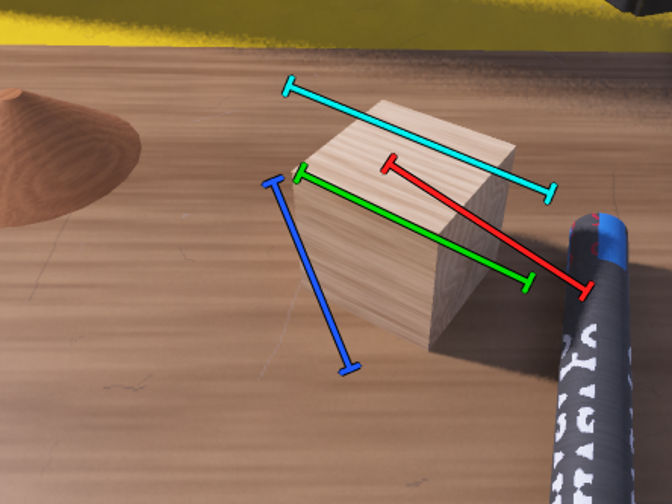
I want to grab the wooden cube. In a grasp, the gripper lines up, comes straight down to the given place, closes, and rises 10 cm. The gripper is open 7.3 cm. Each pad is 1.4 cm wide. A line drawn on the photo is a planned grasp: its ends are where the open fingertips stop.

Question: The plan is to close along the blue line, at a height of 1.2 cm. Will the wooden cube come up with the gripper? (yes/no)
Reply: no
